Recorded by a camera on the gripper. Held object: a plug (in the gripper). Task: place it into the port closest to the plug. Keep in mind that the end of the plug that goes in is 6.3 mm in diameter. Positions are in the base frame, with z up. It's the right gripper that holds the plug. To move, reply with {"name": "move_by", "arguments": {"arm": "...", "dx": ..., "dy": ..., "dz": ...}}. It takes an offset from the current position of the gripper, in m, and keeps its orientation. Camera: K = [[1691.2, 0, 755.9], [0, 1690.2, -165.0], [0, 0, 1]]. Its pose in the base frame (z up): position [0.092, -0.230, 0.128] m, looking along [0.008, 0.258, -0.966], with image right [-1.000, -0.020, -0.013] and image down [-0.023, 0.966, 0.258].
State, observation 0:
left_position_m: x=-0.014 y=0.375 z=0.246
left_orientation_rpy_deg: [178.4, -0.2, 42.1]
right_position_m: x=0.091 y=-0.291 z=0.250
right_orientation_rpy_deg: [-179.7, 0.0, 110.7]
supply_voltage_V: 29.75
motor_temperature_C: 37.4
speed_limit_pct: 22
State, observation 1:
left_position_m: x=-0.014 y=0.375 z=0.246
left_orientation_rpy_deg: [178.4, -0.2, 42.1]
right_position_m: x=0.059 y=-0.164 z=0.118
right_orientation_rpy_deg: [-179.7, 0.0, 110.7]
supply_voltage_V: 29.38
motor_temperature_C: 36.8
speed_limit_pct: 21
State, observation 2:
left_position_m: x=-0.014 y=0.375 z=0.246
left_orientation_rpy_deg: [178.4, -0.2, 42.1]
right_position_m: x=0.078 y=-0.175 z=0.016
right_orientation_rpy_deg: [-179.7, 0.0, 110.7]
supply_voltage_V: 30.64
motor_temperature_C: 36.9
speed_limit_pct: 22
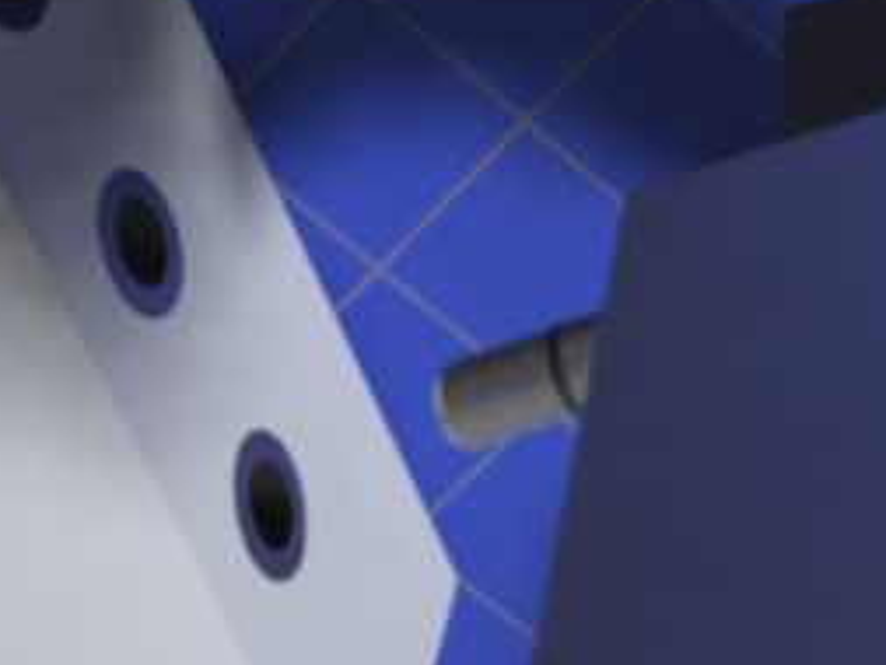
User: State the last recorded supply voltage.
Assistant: 30.64 V
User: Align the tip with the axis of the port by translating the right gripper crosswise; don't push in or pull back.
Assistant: {"name": "move_by", "arguments": {"arm": "right", "dx": -0.001, "dy": 0.003, "dz": 0.000}}
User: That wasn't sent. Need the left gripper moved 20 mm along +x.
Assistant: {"name": "move_by", "arguments": {"arm": "left", "dx": 0.020, "dy": 0.000, "dz": 0.000}}
